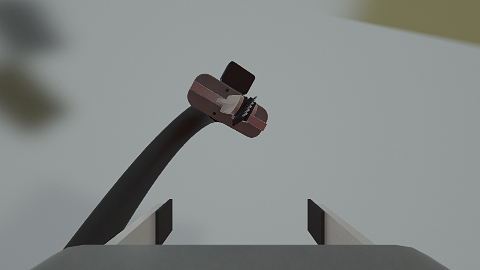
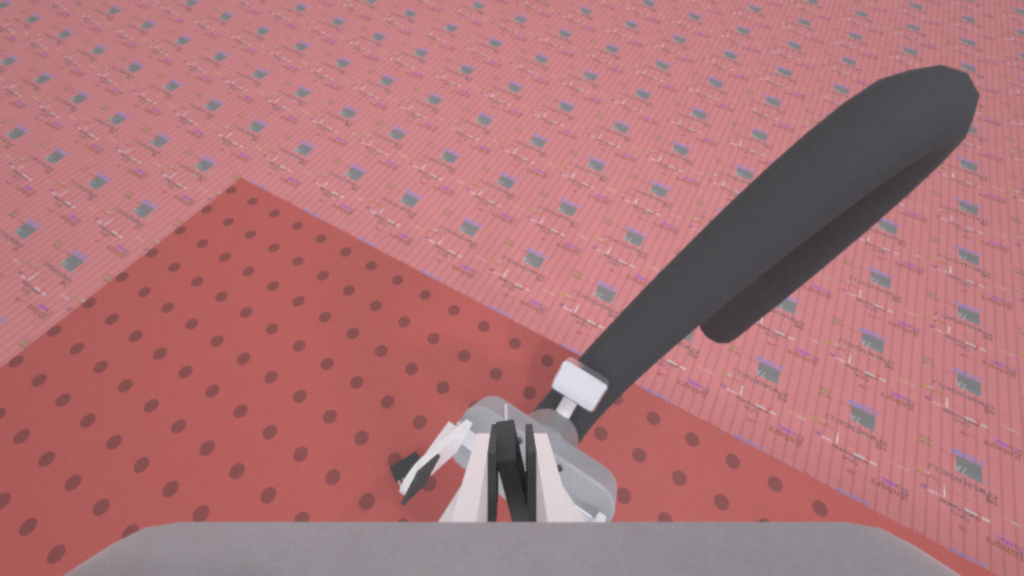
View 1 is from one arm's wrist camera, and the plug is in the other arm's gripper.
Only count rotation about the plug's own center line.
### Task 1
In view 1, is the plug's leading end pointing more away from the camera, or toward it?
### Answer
Toward
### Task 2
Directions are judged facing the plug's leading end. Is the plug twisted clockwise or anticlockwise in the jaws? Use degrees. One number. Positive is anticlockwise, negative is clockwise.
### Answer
-9.4
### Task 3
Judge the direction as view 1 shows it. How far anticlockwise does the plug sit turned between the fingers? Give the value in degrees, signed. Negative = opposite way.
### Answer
-9.4
